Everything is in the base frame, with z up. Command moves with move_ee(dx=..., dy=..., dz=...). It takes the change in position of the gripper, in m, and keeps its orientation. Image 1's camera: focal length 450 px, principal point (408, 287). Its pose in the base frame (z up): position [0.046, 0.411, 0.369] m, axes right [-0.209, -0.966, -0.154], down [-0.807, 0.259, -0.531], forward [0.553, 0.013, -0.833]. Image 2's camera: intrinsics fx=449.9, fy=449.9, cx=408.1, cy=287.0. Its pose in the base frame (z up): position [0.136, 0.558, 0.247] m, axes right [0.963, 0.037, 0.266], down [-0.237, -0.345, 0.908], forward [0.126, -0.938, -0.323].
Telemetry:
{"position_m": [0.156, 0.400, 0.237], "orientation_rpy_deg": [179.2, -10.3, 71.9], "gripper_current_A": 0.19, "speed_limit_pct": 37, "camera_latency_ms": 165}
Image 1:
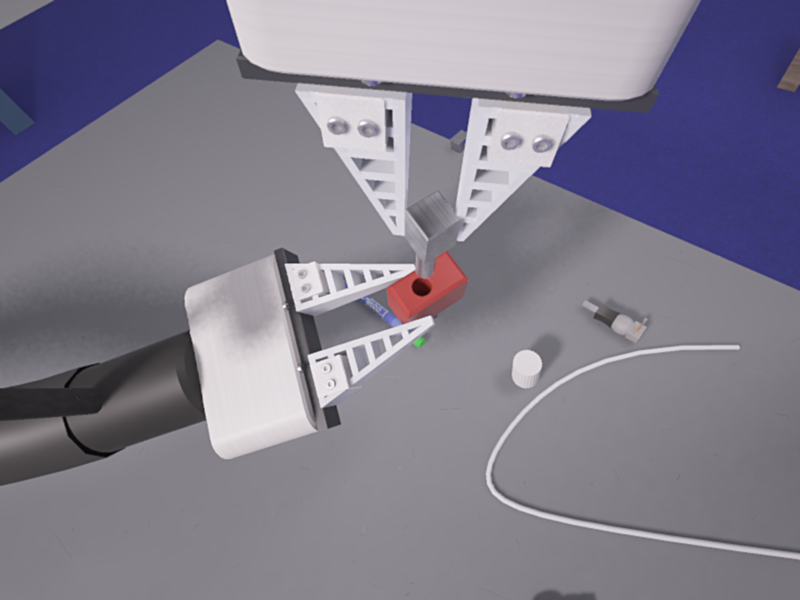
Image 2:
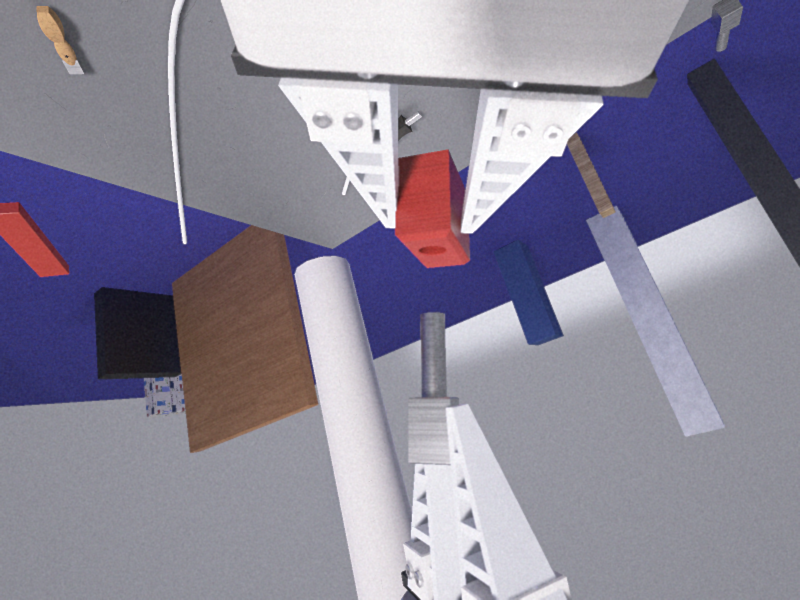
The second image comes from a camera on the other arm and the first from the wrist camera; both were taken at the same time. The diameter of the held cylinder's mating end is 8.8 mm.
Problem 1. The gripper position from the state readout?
[0.156, 0.400, 0.237]
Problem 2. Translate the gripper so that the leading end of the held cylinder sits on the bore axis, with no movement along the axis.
move_ee(dx=0.000, dy=0.001, dz=0.000)
